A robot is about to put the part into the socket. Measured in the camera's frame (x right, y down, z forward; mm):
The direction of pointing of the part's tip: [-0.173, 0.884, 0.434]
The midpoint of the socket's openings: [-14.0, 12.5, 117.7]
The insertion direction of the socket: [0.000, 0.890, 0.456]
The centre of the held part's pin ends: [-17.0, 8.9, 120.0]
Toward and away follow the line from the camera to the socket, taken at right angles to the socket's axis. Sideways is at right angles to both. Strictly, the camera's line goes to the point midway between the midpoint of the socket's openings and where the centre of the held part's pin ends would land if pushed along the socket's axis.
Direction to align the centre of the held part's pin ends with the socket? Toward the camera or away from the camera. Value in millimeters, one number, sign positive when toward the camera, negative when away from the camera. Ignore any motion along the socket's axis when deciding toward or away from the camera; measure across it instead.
4.1
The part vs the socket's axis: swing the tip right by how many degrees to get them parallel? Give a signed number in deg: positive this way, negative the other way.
10
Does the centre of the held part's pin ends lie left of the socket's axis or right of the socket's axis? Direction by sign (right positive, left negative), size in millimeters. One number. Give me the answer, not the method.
-2.4
